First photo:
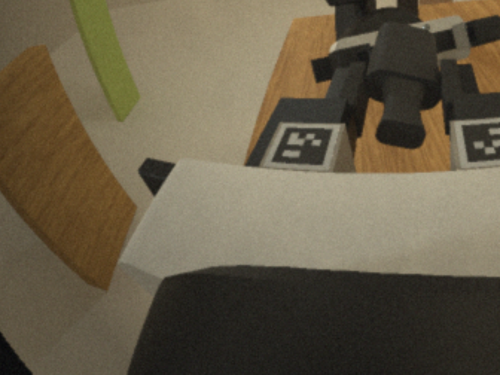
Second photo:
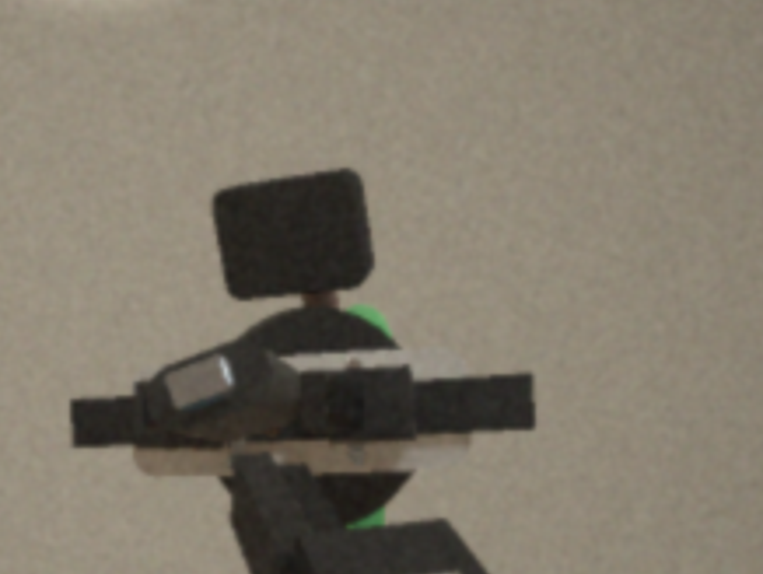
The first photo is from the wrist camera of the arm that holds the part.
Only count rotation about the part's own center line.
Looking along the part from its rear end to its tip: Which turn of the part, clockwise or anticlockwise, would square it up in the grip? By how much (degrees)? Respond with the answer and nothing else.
Anticlockwise, 17°
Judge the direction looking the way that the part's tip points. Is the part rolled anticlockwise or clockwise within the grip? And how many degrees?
Clockwise, 17°
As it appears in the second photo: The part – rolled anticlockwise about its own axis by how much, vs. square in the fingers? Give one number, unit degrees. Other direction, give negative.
17
